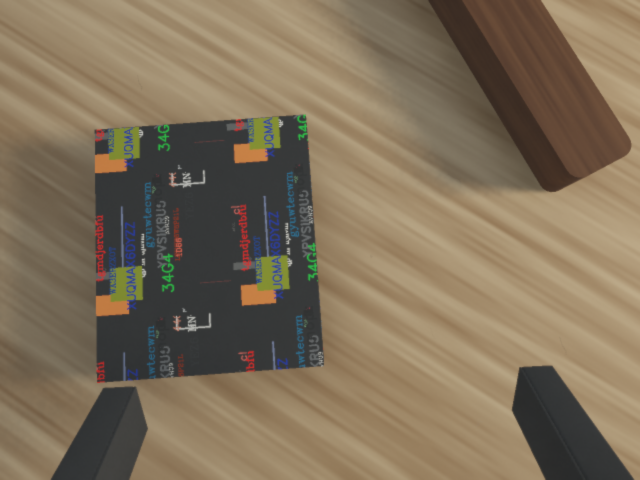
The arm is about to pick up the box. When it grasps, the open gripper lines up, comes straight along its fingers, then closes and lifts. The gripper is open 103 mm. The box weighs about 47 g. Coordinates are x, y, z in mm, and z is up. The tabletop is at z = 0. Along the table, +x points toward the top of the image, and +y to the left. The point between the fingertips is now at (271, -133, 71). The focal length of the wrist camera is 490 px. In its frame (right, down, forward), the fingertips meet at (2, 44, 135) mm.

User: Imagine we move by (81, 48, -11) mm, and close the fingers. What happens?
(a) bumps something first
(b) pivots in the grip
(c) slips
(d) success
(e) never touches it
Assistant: e

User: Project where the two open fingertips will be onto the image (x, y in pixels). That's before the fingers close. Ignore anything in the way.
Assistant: (18, 138) and (337, 122)

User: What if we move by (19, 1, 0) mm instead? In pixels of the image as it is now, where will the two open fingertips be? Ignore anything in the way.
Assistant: (142, 338) and (508, 319)

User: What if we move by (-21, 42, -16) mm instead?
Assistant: (20, 467) and (359, 450)

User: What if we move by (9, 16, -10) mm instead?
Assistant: (101, 370) and (446, 352)

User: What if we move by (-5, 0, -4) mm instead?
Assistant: (146, 424) and (510, 406)

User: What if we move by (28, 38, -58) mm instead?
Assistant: (103, 307) and (359, 295)

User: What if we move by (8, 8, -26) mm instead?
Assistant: (147, 367) and (458, 351)

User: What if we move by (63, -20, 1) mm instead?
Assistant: (219, 183) and (571, 165)
